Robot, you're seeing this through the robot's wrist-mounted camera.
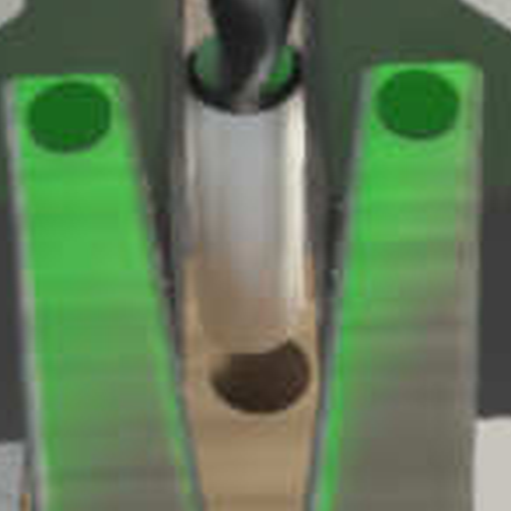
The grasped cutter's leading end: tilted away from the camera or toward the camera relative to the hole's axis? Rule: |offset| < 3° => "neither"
away
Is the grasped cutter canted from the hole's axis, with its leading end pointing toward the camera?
no
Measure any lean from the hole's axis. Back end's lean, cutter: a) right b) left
b
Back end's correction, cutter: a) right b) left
a
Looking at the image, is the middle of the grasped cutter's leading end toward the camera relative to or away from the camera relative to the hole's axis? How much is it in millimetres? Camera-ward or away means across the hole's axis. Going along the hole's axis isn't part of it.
0 mm
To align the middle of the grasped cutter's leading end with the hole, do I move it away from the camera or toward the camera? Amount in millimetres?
0 mm
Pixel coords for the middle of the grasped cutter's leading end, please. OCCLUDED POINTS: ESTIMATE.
(250, 314)
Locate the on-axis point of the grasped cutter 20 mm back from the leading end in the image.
(246, 169)
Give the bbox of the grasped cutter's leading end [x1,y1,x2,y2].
[209, 279, 291, 350]
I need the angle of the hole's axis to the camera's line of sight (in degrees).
38°
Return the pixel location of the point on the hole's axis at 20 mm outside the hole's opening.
(274, 215)
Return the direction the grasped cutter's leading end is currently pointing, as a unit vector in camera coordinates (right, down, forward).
[-0.03, 0.75, 0.67]
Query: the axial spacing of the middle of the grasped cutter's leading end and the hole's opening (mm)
8 mm
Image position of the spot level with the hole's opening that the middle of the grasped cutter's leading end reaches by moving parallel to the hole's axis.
(245, 372)
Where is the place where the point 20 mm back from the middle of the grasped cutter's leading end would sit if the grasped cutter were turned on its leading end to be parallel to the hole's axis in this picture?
(264, 148)
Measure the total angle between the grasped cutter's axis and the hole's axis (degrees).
7°
